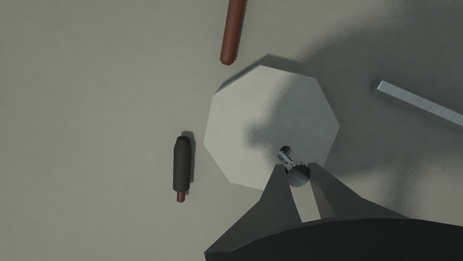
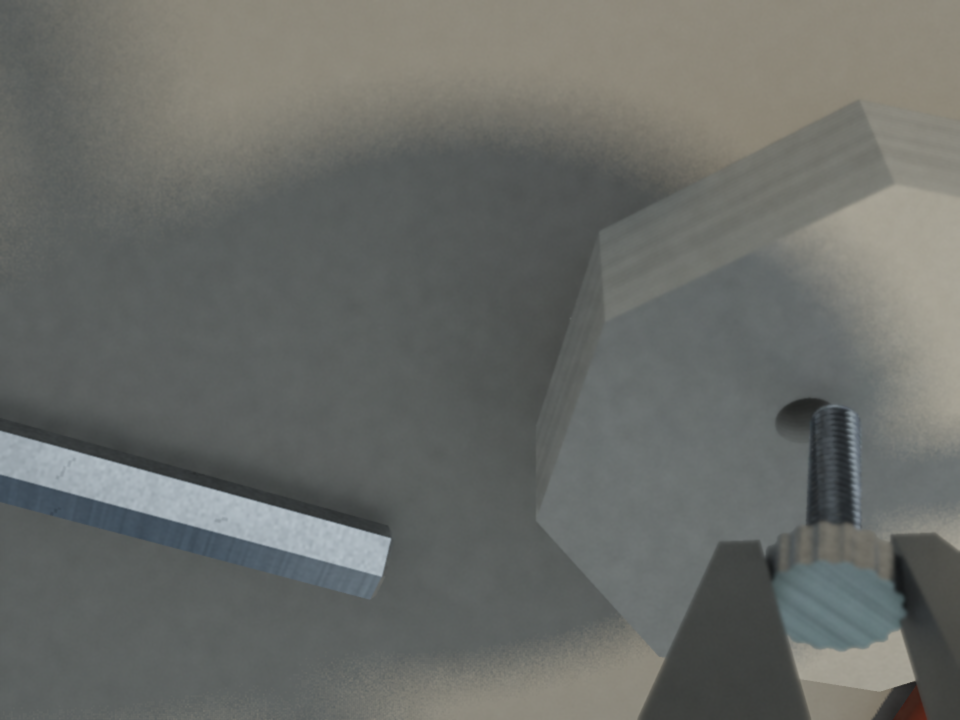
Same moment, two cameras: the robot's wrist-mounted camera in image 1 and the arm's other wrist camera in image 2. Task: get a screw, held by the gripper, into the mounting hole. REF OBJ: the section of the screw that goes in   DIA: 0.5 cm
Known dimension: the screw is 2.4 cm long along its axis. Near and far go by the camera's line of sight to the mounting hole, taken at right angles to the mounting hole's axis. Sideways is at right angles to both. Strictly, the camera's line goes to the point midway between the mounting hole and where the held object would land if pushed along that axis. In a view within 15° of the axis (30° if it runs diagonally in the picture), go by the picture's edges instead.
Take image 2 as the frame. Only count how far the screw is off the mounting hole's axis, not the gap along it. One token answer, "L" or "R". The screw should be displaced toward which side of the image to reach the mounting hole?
L

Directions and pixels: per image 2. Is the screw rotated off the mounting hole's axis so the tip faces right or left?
right

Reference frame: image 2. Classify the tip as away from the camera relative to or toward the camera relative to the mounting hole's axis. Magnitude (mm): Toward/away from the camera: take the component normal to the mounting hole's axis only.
toward, 0.7 mm

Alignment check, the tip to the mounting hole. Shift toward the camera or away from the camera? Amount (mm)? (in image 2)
away, 0.7 mm

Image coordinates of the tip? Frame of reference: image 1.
(281, 154)

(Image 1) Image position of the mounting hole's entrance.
(285, 151)

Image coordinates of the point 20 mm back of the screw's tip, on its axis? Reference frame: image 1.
(295, 172)

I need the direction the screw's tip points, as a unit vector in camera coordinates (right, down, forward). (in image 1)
[-0.12, -0.31, 0.94]

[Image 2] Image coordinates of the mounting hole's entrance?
(806, 420)

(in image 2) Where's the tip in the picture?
(835, 421)

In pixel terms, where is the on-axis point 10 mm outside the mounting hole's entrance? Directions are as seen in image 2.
(824, 492)

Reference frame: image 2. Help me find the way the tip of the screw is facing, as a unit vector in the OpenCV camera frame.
[0.23, -0.64, 0.74]

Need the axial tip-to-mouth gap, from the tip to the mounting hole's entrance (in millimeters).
1.8 mm

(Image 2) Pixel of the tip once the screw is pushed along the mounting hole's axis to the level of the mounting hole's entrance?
(832, 409)

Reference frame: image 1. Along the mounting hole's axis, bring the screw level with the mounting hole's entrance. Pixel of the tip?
(281, 153)

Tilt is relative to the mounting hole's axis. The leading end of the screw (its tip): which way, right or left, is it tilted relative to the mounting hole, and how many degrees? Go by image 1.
Left, 11°

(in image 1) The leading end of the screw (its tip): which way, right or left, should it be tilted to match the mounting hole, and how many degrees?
Right, 11°

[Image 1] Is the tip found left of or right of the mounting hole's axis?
left

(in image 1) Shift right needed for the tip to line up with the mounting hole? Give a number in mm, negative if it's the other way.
2.8

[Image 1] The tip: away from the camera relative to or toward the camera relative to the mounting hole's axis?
away

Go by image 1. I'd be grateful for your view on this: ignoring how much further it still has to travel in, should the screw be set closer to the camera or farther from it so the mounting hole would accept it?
closer
